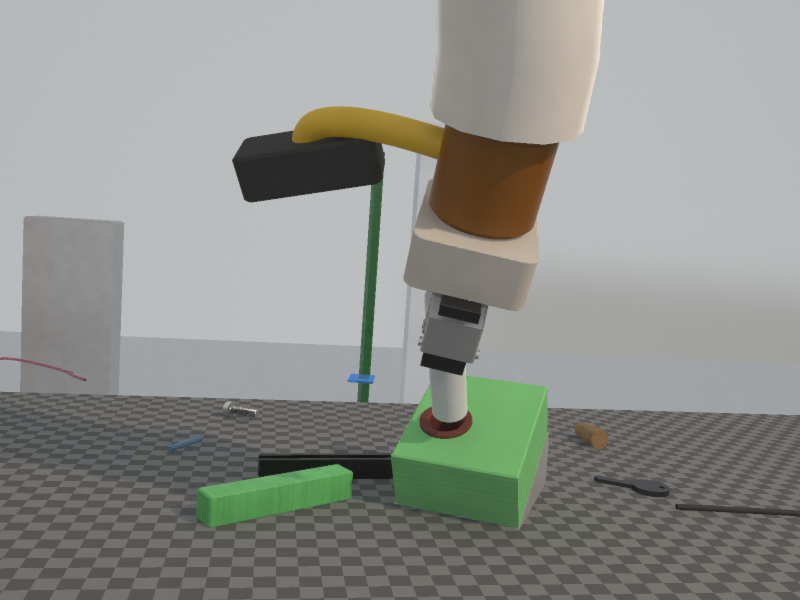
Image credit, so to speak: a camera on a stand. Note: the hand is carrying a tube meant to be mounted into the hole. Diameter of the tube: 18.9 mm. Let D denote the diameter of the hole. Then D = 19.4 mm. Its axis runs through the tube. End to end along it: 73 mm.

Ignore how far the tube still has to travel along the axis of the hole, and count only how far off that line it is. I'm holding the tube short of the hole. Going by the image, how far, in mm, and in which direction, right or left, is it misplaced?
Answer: 2.4 mm, right

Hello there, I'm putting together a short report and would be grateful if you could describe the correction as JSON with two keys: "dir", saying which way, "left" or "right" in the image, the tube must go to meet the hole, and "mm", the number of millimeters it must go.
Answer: {"dir": "left", "mm": 2.4}

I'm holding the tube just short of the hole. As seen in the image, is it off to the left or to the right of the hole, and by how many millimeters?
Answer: To the right, 2.4 mm

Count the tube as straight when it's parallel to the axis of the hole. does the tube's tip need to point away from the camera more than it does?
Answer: no

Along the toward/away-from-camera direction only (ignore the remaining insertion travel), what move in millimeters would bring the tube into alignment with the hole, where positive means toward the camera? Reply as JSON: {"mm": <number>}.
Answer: {"mm": -11.4}

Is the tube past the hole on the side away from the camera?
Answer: No
